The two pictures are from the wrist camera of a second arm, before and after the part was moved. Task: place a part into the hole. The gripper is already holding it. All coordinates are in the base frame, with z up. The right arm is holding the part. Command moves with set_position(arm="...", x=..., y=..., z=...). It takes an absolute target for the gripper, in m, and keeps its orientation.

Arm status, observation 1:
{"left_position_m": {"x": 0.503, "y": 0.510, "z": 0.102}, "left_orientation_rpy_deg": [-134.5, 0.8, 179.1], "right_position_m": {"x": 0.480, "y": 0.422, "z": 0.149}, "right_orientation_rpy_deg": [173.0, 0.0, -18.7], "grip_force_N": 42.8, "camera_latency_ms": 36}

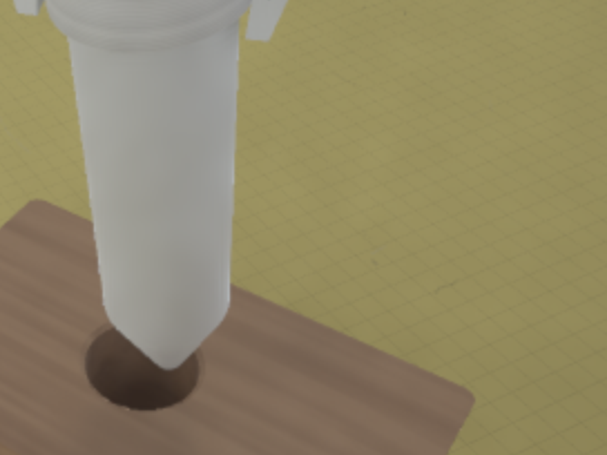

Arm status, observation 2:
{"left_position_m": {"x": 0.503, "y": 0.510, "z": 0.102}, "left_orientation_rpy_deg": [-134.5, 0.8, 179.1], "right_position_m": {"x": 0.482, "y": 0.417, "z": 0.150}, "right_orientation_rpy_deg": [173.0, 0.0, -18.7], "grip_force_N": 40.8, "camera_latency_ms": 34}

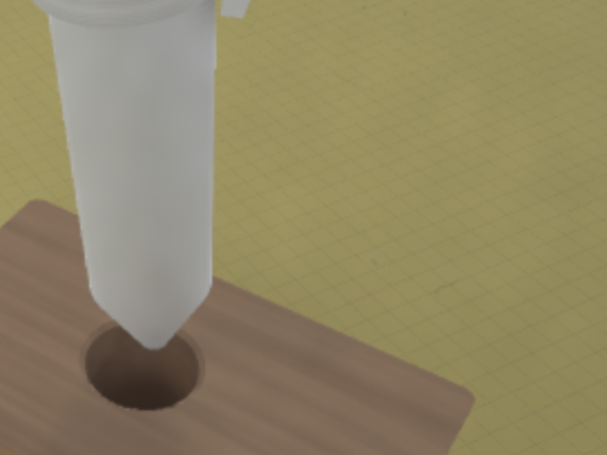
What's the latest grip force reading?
40.8 N
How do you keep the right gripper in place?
set_position(arm="right", x=0.482, y=0.417, z=0.150)
